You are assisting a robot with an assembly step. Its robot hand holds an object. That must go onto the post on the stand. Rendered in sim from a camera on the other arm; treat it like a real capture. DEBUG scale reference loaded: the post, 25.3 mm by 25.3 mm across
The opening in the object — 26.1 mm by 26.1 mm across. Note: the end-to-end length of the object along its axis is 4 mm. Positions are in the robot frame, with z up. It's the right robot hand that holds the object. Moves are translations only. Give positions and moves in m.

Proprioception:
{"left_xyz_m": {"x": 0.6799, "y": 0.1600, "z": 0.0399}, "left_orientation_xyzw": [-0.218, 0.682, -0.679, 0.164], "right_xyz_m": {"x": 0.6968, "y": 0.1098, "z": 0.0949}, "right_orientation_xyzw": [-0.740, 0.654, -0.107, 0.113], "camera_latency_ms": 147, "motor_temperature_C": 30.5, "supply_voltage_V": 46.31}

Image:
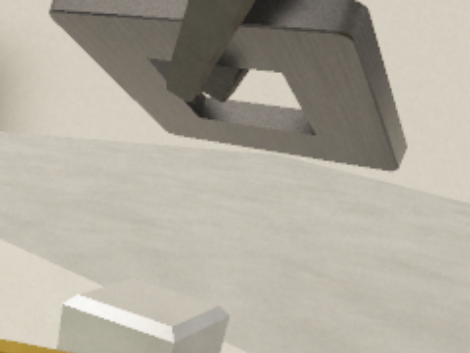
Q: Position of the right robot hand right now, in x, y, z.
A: {"x": 0.6968, "y": 0.1098, "z": 0.0949}
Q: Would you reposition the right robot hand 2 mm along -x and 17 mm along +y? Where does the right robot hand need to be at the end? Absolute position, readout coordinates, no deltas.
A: {"x": 0.6948, "y": 0.1268, "z": 0.0949}
